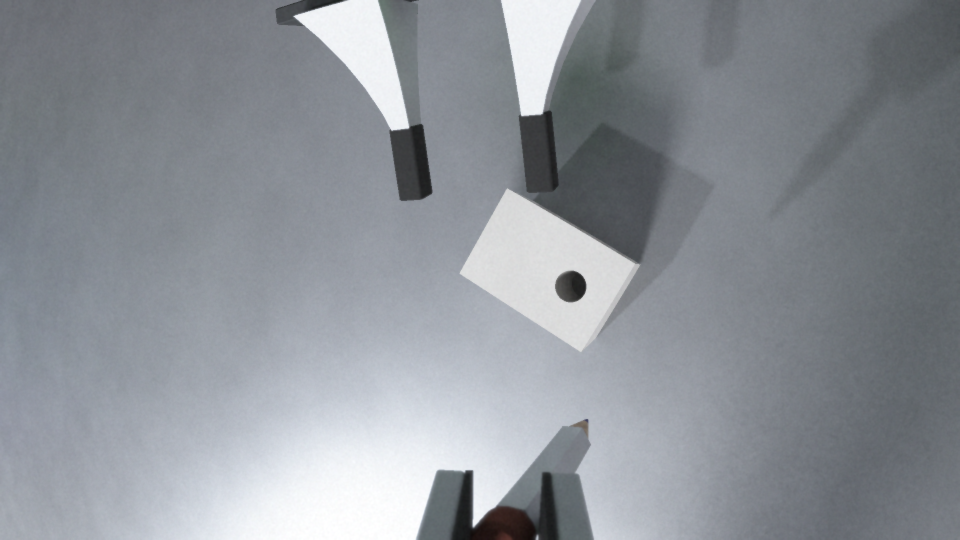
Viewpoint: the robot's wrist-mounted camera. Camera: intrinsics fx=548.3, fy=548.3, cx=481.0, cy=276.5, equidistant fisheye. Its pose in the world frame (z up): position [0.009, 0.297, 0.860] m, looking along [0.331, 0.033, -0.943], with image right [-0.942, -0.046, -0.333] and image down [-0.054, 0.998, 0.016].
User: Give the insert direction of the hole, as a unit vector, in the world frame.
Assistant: [0.00, 0.00, -1.00]
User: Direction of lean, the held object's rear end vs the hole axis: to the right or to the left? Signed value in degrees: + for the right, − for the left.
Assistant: -1
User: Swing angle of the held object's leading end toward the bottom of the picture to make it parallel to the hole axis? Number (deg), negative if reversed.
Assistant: 0
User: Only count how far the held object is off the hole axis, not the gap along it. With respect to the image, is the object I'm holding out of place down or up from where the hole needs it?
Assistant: down
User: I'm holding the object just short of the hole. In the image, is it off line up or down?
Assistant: down
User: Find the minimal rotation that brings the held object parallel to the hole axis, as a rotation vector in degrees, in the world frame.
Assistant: [0, -1, 0]
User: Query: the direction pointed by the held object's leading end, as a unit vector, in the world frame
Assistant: [-0.03, 0.00, -1.00]
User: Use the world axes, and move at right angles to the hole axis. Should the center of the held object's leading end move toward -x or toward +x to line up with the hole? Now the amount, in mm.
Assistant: +x, 14.9 mm
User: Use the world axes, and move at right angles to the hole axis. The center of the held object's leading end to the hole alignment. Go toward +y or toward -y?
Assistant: -y
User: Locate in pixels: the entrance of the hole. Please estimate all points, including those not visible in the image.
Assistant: [570, 286]
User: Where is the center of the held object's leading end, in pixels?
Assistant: [586, 420]
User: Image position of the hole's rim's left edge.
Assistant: [555, 286]
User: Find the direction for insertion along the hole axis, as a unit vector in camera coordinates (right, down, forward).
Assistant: [0.33, -0.02, 0.94]
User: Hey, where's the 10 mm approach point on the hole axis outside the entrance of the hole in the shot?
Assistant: [565, 287]
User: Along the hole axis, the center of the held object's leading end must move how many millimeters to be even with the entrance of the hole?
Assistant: Unclear from nearly end-on: about 26 to 47 mm. A side view would help.
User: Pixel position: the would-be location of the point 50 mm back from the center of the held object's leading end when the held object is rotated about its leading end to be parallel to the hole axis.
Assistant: [552, 479]
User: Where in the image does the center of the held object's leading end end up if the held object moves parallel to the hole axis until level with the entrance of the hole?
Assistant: [602, 392]
